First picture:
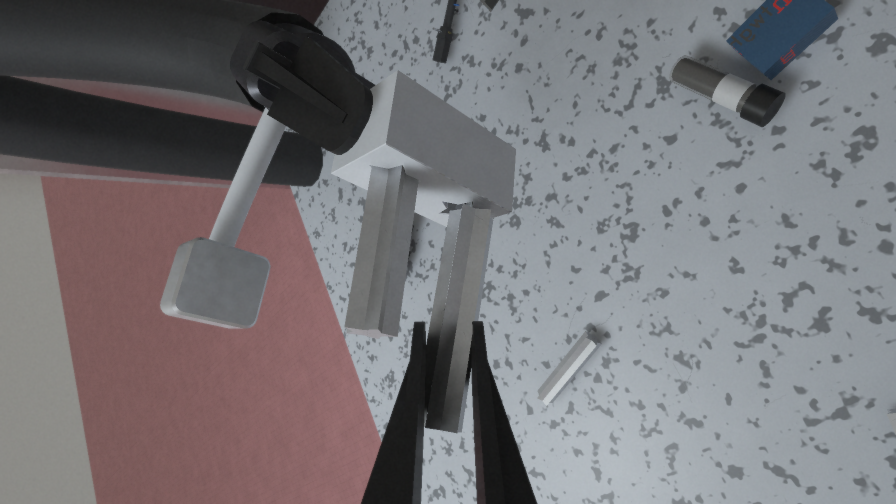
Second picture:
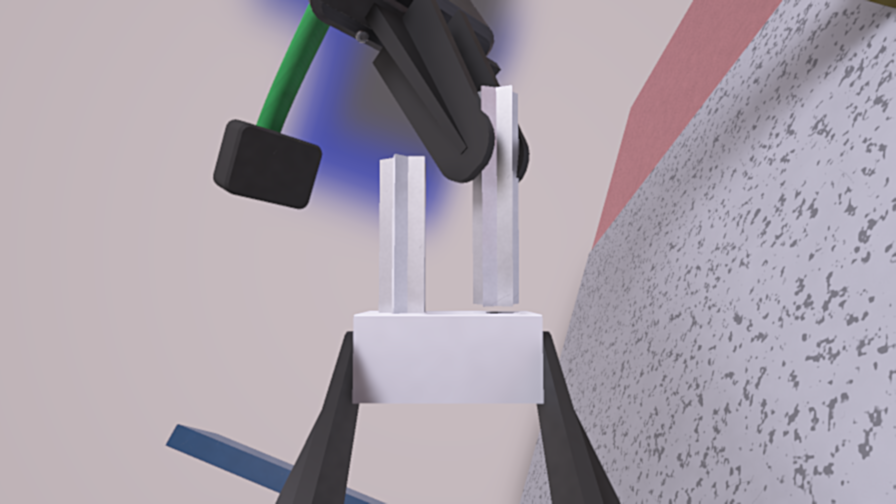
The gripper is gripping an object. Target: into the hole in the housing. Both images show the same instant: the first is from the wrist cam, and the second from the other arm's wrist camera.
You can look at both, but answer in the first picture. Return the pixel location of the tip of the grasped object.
[473, 213]
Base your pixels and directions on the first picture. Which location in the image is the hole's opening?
[460, 210]
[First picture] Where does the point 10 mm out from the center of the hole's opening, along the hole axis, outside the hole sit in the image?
[457, 239]
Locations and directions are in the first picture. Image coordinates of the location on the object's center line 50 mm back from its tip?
[447, 374]
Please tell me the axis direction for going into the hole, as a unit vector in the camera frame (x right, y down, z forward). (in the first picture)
[0.10, -0.94, 0.34]
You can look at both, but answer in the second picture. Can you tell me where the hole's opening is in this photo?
[498, 312]
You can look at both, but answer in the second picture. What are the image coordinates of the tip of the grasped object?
[496, 304]
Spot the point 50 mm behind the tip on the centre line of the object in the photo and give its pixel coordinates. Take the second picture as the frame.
[495, 141]
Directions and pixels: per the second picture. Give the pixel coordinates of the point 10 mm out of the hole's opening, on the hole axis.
[498, 278]
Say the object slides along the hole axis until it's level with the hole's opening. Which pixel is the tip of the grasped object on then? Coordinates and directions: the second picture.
[496, 312]
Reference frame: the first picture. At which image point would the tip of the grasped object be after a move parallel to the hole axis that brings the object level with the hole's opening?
[473, 206]
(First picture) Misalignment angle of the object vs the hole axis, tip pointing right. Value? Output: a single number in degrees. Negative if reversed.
3.6
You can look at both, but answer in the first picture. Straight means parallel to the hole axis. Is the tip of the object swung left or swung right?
It's swung right.
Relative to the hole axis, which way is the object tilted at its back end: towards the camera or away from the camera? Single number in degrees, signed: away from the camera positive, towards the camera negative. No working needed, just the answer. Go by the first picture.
3.3
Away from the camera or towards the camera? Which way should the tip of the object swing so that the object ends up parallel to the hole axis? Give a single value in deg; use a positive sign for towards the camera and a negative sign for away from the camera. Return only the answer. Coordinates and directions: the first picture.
-3.3
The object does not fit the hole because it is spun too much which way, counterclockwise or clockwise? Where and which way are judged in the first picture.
clockwise
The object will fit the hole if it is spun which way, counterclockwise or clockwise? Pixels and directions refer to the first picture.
counterclockwise
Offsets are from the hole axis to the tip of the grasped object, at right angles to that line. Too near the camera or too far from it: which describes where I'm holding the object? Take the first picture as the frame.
Too near the camera.
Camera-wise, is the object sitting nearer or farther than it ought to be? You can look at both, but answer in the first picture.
nearer
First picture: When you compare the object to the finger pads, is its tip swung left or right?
right
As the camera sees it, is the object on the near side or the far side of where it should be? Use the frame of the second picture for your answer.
the far side
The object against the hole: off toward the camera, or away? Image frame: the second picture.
away
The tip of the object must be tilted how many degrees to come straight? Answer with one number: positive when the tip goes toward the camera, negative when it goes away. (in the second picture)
+4.9°
